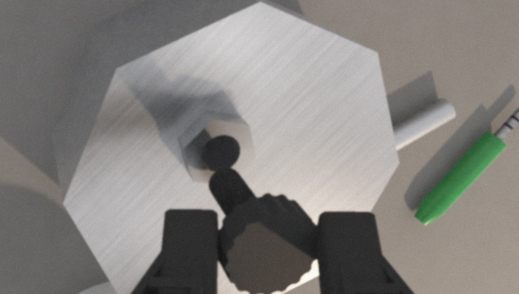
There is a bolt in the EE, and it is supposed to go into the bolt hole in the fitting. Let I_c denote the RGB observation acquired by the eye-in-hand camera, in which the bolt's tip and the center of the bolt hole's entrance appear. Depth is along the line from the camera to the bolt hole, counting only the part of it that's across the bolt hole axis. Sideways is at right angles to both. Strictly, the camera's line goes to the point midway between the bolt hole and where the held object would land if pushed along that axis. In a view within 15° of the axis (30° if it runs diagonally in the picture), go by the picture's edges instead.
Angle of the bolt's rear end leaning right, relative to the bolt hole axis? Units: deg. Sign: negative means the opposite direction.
0
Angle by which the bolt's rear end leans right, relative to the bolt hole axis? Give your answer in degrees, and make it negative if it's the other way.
0
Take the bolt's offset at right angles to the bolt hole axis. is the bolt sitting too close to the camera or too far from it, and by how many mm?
too far from the camera, 4.6 mm
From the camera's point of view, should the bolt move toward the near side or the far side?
Toward the near side.
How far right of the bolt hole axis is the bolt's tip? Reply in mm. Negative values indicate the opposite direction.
-3.2
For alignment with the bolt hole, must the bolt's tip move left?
no
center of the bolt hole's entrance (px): [221, 153]
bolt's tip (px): [224, 181]
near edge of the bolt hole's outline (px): [210, 139]
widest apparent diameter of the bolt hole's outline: 41 px
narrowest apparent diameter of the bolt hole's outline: 34 px
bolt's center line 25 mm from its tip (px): [268, 246]
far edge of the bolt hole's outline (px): [230, 167]
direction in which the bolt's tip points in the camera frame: [-0.27, -0.42, 0.87]
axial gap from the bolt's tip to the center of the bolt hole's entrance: 3.3 mm
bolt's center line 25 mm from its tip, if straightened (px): [268, 246]
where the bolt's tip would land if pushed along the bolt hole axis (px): [219, 175]
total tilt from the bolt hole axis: 0°
